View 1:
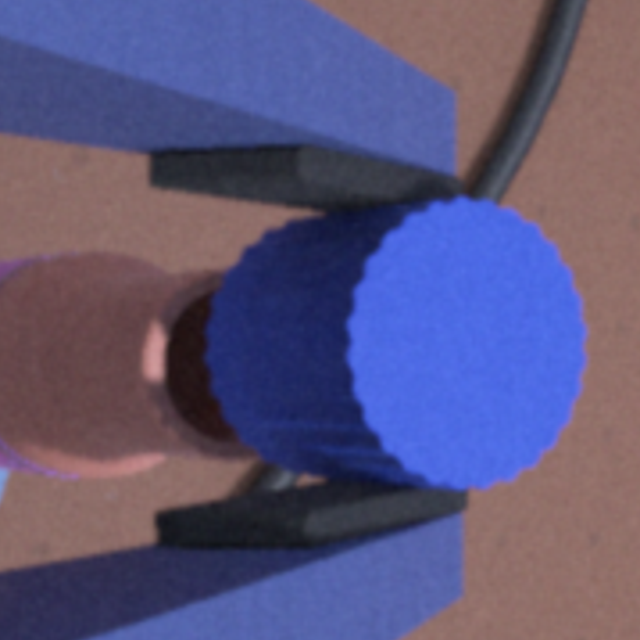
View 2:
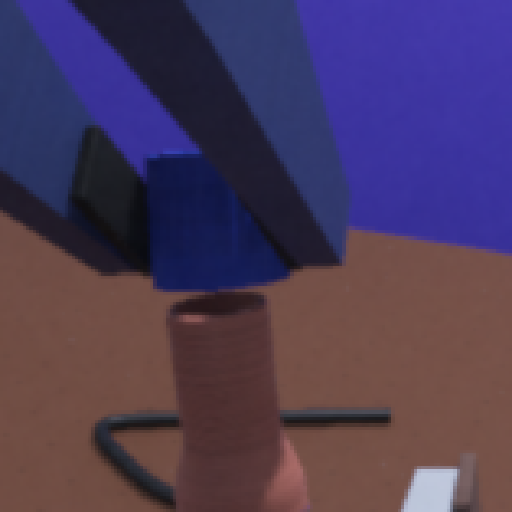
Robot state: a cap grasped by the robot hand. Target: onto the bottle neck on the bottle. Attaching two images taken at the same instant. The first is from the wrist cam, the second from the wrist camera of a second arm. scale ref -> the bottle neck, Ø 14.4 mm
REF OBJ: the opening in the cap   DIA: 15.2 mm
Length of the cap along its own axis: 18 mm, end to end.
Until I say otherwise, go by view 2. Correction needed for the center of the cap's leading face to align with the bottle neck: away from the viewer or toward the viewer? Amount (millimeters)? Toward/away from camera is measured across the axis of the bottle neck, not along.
Toward, 6 mm

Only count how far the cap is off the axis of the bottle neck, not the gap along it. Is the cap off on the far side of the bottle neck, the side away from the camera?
Yes

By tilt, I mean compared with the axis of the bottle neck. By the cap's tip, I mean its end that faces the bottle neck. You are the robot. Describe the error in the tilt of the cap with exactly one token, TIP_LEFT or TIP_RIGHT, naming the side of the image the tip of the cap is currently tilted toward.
TIP_LEFT

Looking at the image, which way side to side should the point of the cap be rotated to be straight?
Right

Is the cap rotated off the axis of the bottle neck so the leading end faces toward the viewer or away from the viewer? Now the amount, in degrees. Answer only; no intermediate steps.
Toward, 4°

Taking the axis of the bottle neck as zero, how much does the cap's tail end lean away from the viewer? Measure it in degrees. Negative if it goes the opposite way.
4

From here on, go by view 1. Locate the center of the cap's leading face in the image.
[328, 346]

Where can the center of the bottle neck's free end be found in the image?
[240, 364]

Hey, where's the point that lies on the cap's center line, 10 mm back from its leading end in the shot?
[403, 345]

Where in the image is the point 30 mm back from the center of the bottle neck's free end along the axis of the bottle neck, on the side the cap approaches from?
[450, 364]

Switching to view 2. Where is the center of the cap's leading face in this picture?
[222, 280]

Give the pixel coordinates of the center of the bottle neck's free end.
[216, 304]

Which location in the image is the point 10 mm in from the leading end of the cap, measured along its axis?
[218, 209]

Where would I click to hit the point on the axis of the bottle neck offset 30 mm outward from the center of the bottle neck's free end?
[198, 82]

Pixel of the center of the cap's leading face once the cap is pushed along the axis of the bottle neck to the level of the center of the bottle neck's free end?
[223, 293]

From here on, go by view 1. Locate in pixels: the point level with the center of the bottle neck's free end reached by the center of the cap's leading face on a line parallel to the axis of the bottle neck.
[316, 346]

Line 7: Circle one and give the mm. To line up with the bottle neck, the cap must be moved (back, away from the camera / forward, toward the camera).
Forward, toward the camera, 6 mm

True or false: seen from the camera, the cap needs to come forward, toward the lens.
True

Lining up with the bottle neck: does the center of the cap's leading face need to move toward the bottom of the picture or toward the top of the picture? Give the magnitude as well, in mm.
Down, 1 mm

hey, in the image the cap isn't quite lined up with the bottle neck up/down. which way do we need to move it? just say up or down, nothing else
down
